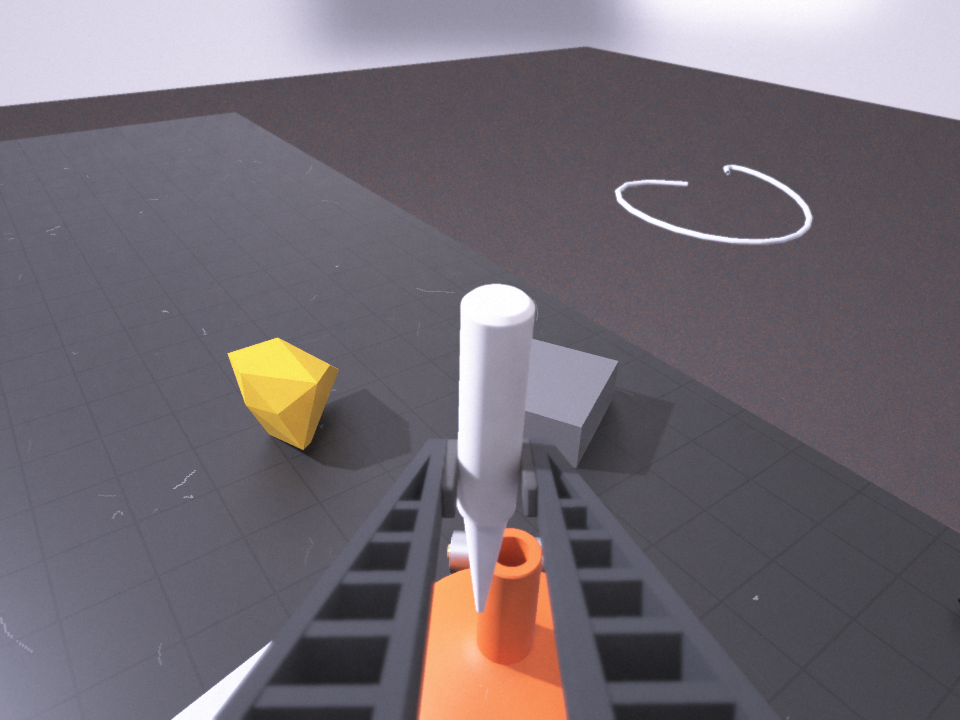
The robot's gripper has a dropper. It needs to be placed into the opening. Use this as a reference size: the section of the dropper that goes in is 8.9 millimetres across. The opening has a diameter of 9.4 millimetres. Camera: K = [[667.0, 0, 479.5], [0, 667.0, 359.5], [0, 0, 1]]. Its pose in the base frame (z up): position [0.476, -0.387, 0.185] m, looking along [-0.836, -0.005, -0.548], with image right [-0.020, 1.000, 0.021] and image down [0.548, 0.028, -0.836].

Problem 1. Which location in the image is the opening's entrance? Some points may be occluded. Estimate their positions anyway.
(510, 551)

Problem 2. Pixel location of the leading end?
(480, 609)

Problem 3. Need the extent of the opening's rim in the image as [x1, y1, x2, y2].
[491, 536, 530, 567]

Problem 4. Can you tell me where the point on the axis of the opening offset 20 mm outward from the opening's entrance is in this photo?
(514, 490)

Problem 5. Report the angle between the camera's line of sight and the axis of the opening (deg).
41°

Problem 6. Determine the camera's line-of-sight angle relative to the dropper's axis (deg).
33°

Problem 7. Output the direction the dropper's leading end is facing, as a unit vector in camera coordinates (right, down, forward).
[-0.03, 0.80, 0.59]

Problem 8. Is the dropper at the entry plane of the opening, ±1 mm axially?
Yes

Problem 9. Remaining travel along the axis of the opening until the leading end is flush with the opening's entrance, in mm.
0.2 mm

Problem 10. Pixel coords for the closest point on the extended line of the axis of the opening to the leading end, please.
(510, 550)

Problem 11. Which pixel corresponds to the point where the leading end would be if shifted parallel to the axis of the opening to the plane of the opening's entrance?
(480, 610)

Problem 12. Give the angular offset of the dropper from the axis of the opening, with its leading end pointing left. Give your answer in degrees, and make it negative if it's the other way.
+1

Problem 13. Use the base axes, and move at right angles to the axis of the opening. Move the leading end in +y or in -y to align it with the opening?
+y

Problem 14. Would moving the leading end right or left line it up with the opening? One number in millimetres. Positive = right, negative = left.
+6.2

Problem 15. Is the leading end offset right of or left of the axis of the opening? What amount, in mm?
Left, 6.2 mm

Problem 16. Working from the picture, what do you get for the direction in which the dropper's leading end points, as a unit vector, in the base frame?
[-0.05, -0.01, -1.00]

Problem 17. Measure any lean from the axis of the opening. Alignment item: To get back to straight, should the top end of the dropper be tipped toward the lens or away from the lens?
The top end should be tipped 3° away from the lens.

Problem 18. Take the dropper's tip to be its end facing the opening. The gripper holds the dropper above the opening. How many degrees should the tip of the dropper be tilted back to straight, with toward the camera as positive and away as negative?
+3°

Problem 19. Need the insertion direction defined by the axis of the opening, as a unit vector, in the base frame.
[0.00, 0.00, -1.00]

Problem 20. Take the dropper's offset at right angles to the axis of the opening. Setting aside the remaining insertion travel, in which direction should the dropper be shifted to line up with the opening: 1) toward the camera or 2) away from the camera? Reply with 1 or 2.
2

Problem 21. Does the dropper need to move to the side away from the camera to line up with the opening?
Yes

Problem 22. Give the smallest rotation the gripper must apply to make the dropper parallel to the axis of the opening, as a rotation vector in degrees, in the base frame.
[1, -3, 0]
